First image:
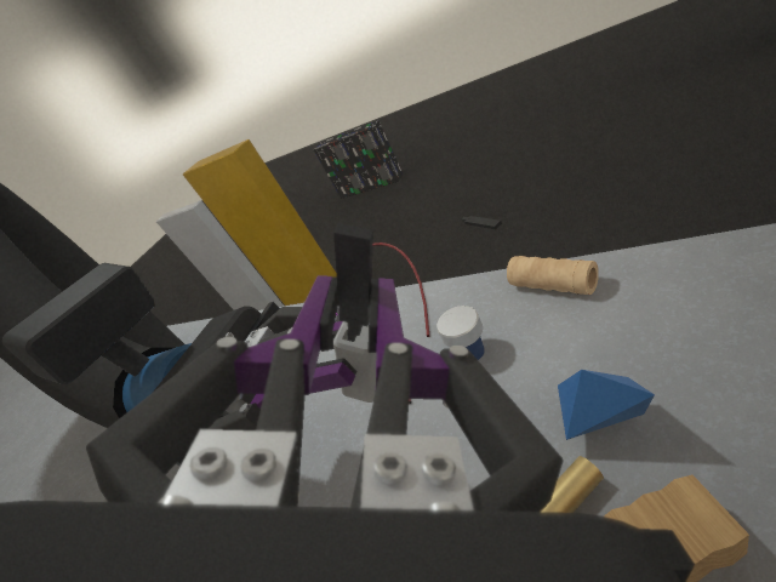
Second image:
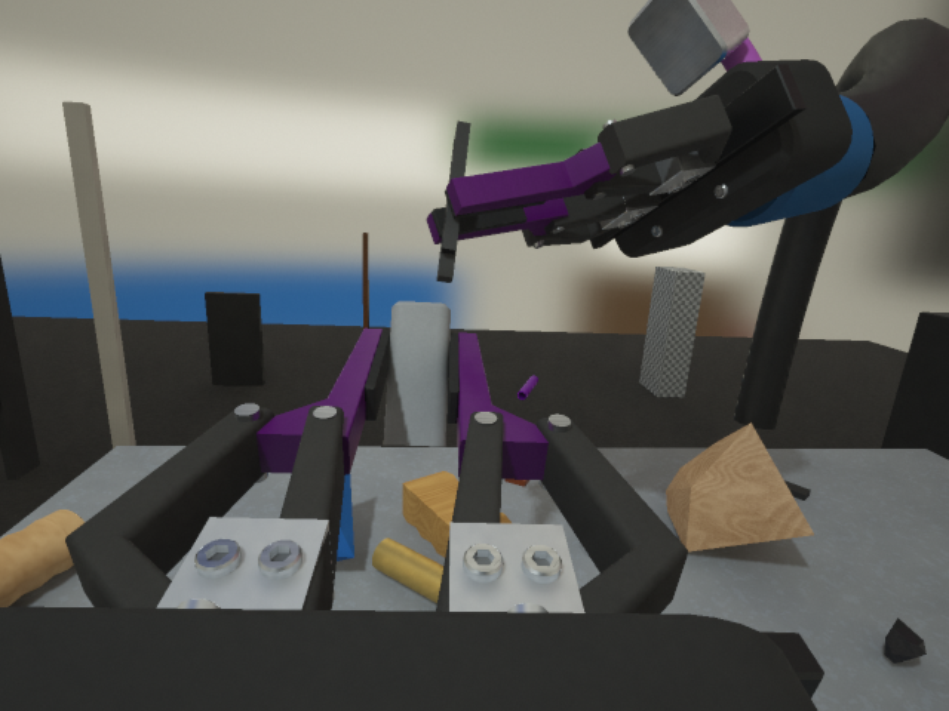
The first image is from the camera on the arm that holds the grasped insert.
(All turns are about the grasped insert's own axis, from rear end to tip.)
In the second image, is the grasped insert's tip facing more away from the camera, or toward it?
Toward

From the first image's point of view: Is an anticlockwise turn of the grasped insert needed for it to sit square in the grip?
Yes

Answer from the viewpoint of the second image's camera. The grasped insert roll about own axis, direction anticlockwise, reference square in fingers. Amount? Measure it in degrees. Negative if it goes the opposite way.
12

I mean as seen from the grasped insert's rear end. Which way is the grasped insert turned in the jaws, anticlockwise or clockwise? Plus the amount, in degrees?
Clockwise, 12°
